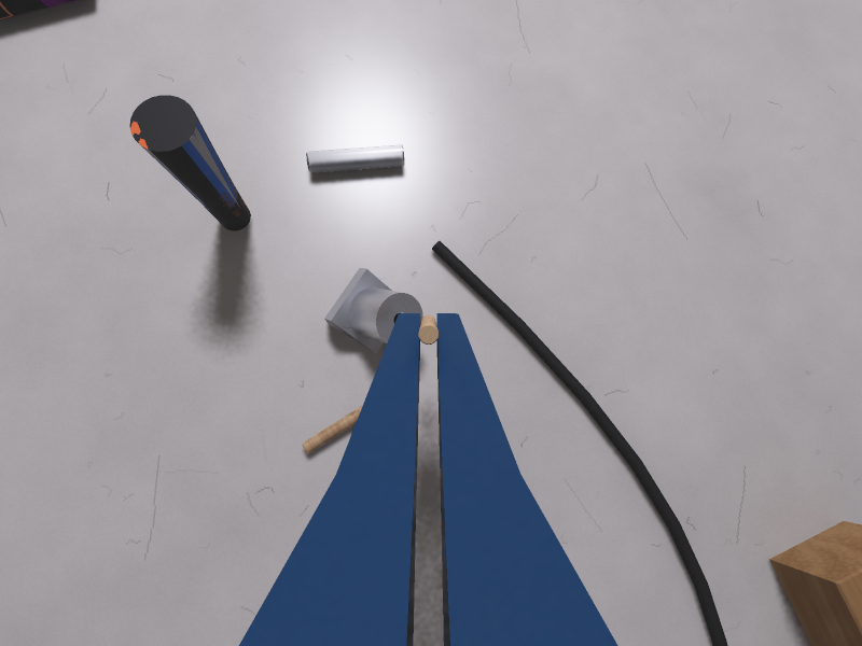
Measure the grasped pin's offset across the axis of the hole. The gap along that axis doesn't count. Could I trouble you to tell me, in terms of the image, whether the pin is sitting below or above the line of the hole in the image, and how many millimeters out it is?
Above, 2 mm
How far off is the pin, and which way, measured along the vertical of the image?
2 mm toward the top
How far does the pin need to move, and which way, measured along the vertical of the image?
2 mm toward the bottom
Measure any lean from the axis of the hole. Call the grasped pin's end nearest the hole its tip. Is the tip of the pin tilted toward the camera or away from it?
away
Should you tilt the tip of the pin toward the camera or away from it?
toward
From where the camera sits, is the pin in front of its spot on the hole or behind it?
behind
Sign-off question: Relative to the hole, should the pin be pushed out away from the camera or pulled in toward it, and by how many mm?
In toward the camera, 1 mm
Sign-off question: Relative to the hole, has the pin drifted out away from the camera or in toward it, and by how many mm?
Out away from the camera, 1 mm
